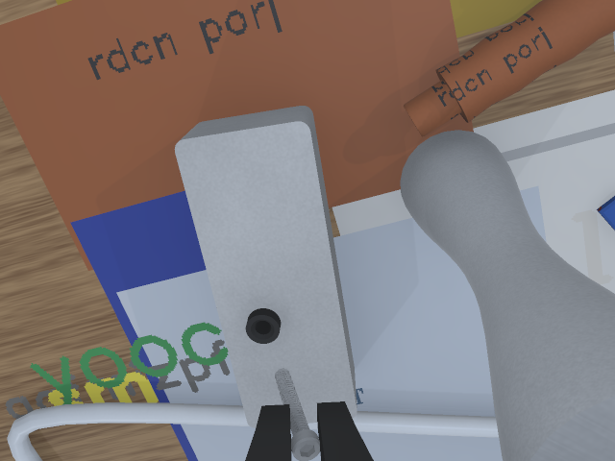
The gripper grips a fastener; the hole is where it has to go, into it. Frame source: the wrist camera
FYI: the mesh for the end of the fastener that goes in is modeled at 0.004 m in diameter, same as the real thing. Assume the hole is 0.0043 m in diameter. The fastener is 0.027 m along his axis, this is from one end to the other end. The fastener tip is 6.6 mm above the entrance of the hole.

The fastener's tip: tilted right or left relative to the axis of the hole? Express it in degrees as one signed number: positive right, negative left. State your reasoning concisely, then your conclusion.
Tip at [282, 374]
20 mm back along its center line: [299, 427]
If it were straight, that would be at [274, 432]
The difference has a component of 24.1 px right
At about 4.54 px/mm, that's 24.1 / 4.54 = 5.3 mm
Its tail end leans asin(5.3 / 20) = 15° that way, so its tip points left
=> -15
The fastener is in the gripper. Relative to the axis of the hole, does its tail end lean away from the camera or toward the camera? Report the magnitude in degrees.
Toward, 5°
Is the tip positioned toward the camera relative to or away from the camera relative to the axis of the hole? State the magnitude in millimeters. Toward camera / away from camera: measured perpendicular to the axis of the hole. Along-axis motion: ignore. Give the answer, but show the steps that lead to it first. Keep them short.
Tip at [282, 374], hole at [262, 329]
Gap along the axis ≈ 6.6 mm
Pushed straight in, it lands at [284, 358]
Its miss has a component of 25.3 px away from the camera
Scale that way ≈ 3.19 px/mm
Offset = 25.3 / 3.19 = 7.9 mm
=> Away, 7.9 mm
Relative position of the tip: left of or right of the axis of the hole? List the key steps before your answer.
Tip at [282, 374], hole at [262, 329]
Gap along the axis ≈ 6.6 mm
Pushed straight in, it lands at [284, 358]
Its miss has a component of 26.0 px right
Scale that way ≈ 3.82 px/mm
Offset = 26.0 / 3.82 = 6.8 mm
=> Right
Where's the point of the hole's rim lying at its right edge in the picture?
[270, 330]
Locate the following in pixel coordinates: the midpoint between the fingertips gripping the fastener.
[303, 413]
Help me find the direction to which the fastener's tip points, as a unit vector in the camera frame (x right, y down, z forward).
[-0.24, -0.34, 0.91]
